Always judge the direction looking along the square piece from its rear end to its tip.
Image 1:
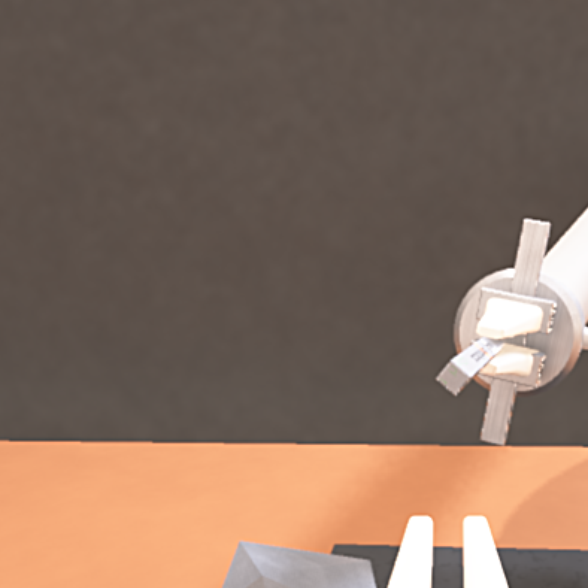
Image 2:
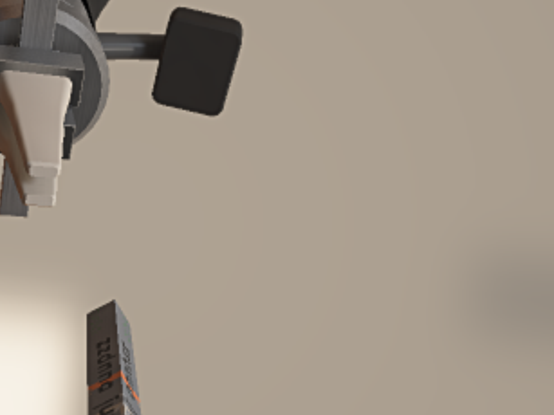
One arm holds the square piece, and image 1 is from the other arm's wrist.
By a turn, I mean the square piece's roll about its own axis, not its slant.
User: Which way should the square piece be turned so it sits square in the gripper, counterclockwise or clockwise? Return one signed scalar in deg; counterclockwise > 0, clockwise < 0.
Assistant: -29
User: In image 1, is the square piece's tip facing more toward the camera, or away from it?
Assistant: Toward
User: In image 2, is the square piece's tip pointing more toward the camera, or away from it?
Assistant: Away
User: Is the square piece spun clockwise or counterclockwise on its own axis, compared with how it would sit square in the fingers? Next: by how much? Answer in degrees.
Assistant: 29 deg counterclockwise
